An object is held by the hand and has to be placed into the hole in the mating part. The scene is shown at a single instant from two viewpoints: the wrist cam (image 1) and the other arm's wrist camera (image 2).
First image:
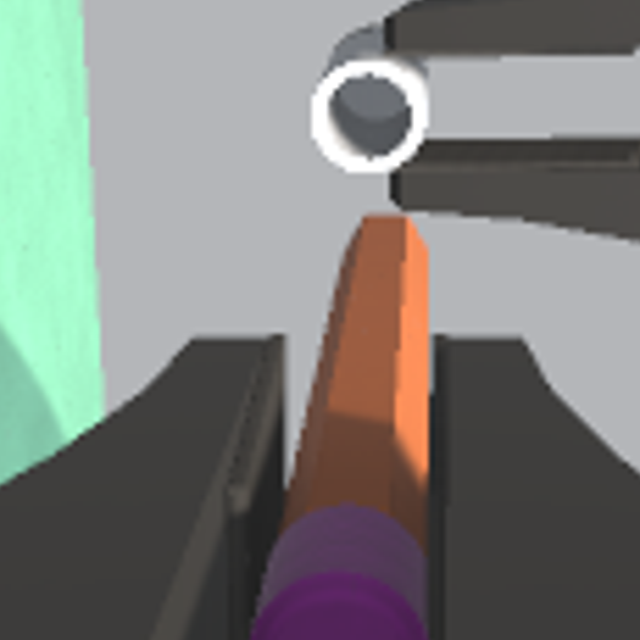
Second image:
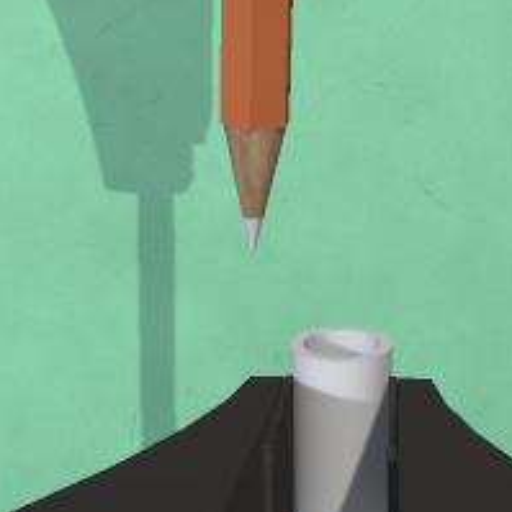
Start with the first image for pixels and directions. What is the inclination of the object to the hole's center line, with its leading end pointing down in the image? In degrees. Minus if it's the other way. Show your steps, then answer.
Leading end at [388, 231]
50 mm back along its center line: [378, 323]
If it were straight, that would be at [374, 356]
The difference has a component of 32.6 px up in the image
At about 13.62 px/mm, that's 32.6 / 13.62 = 2.4 mm
Its tail end leans asin(2.4 / 50) = 3° that way, so its leading end points down in the image
Answer: 3
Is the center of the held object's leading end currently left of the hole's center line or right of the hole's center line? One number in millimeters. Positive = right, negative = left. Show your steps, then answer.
Leading end at [388, 231], hole at [368, 116]
Gap along the axis ≈ 11.3 mm
Pushed straight in, it lands at [391, 210]
Its miss has a component of 22.7 px right
Scale that way ≈ 10.46 px/mm
Offset = 22.7 / 10.46 = 2.2 mm
Answer: 2.2
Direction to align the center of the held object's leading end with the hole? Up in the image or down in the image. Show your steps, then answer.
Leading end at [388, 231], hole at [368, 116]
Gap along the axis ≈ 11.3 mm
Pushed straight in, it lands at [391, 210]
Its miss has a component of 93.4 px down in the image
Scale that way ≈ 10.34 px/mm
Offset = 93.4 / 10.34 = 9.0 mm
Answer: Up
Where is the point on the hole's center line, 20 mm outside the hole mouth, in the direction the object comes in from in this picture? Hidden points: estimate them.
[361, 147]
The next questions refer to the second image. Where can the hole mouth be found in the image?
[341, 343]
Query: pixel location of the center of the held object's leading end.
[252, 246]
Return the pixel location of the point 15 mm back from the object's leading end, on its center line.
[255, 101]
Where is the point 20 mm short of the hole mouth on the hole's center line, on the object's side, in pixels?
[341, 161]
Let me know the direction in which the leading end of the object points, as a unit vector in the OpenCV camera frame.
[-0.06, 0.94, 0.35]
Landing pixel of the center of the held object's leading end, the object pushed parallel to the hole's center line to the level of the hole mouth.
[255, 348]
